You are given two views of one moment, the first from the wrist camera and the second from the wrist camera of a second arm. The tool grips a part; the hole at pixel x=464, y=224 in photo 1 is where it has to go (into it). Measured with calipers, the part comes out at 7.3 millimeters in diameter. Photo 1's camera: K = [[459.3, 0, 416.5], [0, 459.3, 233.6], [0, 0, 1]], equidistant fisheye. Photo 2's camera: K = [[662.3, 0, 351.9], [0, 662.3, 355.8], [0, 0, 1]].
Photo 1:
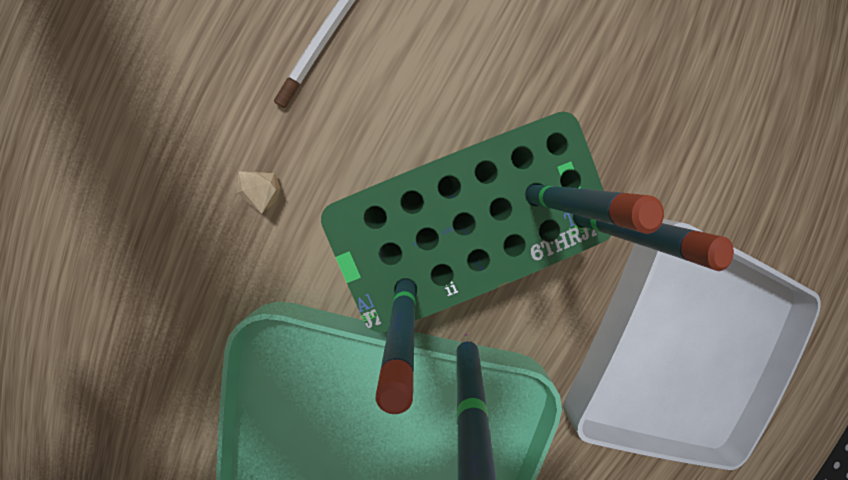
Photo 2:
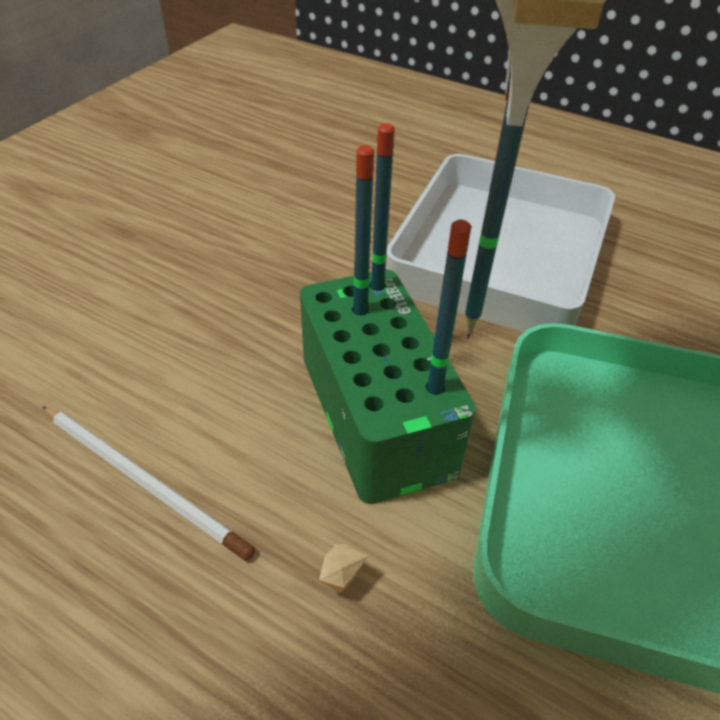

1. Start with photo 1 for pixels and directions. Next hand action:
Tilt the part's rear end 4.1 degrees to the right, pivoting on its leading end. Shift the part 38.8 mm toward the top of the picture. Then slide it straight in.
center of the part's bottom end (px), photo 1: [466, 334]
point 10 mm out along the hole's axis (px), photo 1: [467, 227]
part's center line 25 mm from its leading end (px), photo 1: [468, 361]
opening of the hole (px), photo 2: [381, 349]
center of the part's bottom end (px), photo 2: [467, 338]
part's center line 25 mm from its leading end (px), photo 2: [476, 300]
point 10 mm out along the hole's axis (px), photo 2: [382, 334]
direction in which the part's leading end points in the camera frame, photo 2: [0.00, 0.63, 0.78]
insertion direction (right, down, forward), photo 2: [-0.01, 0.69, 0.73]
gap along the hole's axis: 9.6 mm
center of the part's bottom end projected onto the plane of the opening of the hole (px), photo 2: [465, 353]
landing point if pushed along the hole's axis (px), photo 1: [463, 326]

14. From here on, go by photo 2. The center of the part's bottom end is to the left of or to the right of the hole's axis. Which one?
right

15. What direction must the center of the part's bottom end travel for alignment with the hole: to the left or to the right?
left
